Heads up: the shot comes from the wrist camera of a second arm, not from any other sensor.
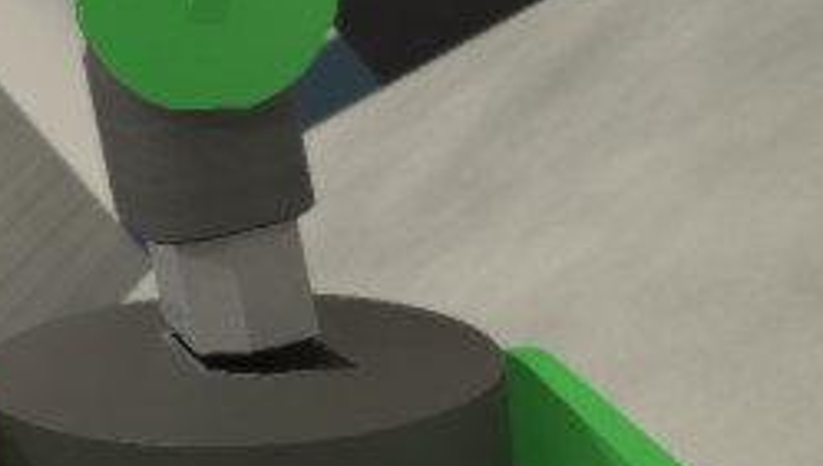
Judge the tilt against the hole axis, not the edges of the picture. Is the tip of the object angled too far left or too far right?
Too far right

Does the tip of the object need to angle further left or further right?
Further left

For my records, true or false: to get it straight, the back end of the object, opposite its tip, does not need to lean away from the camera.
False

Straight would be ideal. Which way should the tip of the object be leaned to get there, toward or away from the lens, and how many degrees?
Toward the lens, 3°

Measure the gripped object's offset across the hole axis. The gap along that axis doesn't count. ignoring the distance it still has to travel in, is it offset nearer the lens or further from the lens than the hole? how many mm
further from the lens, 5.1 mm

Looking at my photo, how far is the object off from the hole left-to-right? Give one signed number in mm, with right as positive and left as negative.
-1.2 mm

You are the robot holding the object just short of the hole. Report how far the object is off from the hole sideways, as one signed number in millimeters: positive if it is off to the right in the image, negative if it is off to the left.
-1.2 mm

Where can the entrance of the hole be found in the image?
(245, 345)

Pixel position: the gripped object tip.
(232, 323)

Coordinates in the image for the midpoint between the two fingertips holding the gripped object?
(188, 96)

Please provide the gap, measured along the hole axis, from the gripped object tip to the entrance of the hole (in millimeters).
1.0

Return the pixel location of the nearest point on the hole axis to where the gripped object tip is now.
(244, 335)

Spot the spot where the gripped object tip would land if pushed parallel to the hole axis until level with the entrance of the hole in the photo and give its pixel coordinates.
(232, 332)
